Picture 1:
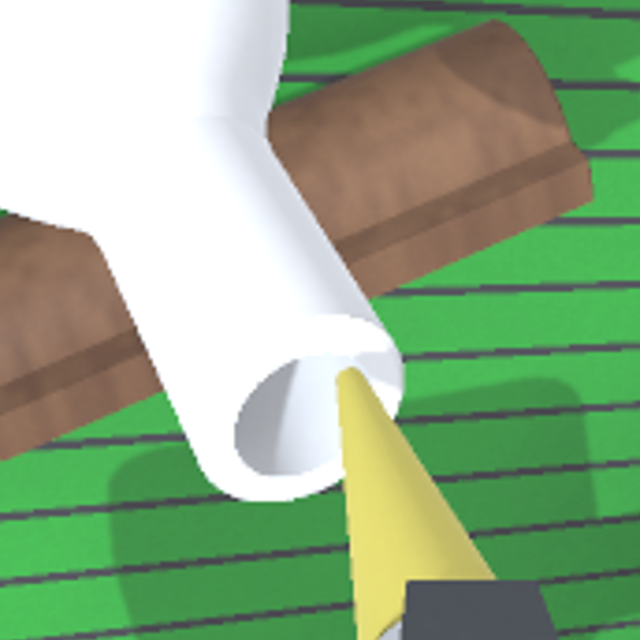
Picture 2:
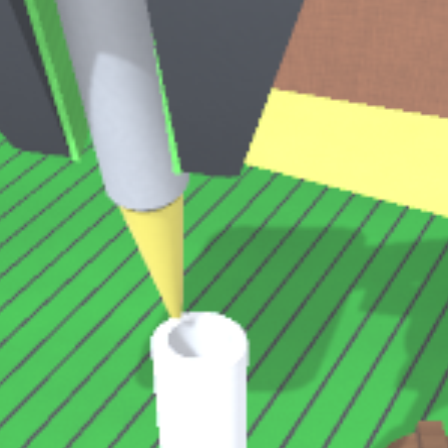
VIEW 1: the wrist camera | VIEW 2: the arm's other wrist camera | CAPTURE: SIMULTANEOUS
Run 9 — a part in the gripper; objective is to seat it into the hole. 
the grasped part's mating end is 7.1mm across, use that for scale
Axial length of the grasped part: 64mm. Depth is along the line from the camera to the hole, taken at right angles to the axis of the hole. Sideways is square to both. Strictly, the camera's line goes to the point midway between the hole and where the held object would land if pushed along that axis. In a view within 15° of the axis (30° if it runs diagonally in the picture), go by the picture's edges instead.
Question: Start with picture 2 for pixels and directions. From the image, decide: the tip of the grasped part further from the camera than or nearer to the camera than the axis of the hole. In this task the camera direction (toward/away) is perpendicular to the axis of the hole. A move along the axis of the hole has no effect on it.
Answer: Further
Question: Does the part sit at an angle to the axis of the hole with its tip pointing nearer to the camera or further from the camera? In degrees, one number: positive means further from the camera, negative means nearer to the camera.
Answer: 9.0
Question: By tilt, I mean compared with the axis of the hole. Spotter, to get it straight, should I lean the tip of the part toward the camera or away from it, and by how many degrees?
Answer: Toward the camera, 9.0°
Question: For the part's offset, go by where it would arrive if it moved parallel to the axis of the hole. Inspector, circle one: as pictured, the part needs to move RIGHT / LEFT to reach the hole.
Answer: Right
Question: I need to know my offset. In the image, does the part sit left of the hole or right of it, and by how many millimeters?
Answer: Left of it, 3 mm
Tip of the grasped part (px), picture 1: (349, 379)
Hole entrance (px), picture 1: (304, 415)
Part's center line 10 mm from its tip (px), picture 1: (399, 526)
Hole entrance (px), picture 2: (199, 338)
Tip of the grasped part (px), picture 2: (176, 315)
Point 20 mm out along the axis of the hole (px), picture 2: (193, 176)
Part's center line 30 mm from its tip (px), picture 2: (123, 73)
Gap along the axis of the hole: 2 mm
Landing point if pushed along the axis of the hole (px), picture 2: (177, 326)
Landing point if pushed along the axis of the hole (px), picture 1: (337, 358)
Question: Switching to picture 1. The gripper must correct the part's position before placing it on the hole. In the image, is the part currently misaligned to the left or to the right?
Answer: To the right
